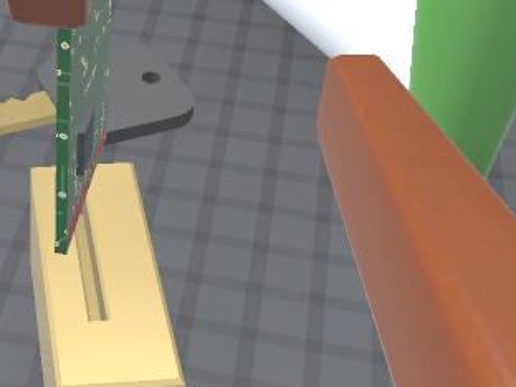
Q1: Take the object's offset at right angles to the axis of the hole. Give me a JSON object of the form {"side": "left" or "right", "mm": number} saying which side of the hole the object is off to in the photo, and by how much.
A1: {"side": "left", "mm": 1.0}
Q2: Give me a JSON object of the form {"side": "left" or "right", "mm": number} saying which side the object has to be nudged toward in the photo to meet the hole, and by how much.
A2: {"side": "right", "mm": 1.0}
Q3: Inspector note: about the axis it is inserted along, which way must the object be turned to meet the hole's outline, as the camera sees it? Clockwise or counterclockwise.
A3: counterclockwise
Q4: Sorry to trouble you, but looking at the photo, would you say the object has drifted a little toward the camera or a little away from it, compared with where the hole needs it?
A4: away
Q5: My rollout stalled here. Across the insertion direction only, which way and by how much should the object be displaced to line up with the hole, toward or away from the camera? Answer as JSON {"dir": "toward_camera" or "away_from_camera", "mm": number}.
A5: {"dir": "toward_camera", "mm": 4.0}
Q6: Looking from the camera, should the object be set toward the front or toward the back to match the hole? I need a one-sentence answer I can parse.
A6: It should be set toward the front.
